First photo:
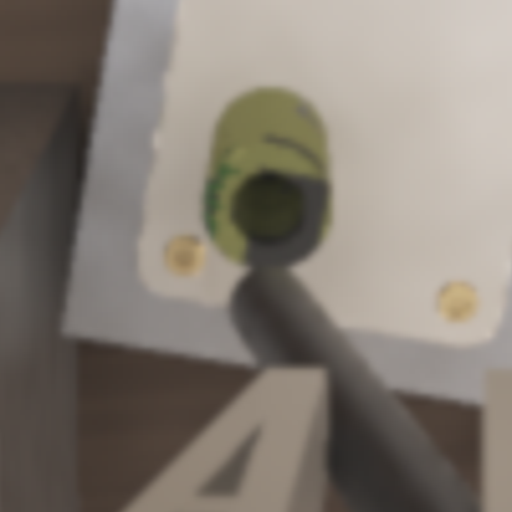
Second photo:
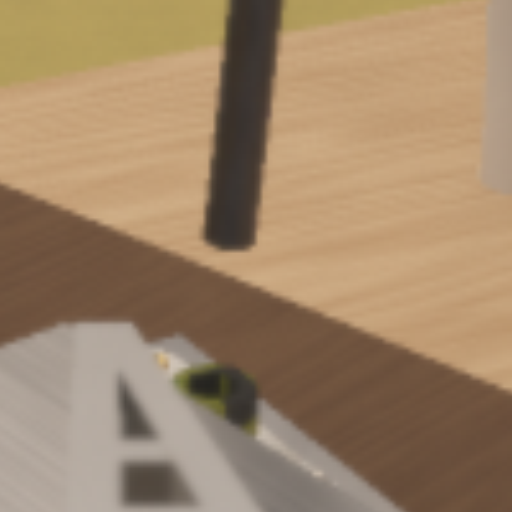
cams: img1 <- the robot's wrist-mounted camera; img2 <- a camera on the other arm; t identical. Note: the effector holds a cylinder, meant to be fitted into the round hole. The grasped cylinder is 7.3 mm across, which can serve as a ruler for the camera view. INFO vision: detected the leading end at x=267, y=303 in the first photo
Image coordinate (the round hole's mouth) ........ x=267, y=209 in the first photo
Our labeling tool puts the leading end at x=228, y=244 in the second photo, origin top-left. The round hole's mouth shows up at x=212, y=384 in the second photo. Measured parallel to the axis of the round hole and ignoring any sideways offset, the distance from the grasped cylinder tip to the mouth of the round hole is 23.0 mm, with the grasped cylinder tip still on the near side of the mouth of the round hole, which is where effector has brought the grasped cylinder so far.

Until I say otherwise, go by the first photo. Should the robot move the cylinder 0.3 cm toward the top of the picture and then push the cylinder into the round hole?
No. Tilt the cylinder's tail end 10° to the left, pivoting on its leading end. Then make that move, and guide it straight in.

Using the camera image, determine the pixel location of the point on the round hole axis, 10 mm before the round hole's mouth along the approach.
x=266, y=234

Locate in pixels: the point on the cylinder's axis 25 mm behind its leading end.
x=320, y=378

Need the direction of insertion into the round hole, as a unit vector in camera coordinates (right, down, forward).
[-0.09, -0.32, 0.94]

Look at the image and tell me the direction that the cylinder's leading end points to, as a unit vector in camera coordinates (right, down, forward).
[-0.26, -0.28, 0.92]

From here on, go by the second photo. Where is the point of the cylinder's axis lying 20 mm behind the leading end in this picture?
x=244, y=102

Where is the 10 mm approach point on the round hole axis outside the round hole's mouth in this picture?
x=212, y=322

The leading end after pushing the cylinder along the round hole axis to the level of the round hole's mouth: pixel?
x=227, y=392

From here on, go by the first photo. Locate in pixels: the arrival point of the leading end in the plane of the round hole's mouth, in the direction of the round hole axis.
x=269, y=240
